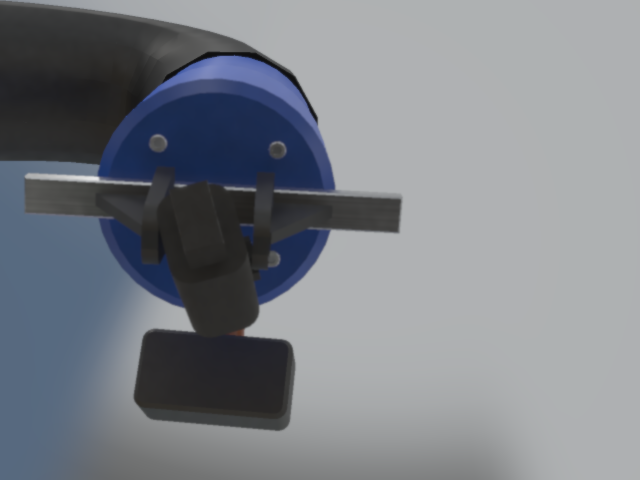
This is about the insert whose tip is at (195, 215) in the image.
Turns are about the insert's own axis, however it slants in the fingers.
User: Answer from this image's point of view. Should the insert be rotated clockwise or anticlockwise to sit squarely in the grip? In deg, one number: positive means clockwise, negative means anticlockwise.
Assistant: 17
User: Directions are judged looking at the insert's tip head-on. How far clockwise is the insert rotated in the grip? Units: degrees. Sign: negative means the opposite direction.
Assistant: -17
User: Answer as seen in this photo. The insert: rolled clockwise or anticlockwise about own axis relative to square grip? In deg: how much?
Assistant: Anticlockwise, 17°
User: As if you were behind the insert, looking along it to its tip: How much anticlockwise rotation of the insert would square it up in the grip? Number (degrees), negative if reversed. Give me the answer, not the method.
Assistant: 17
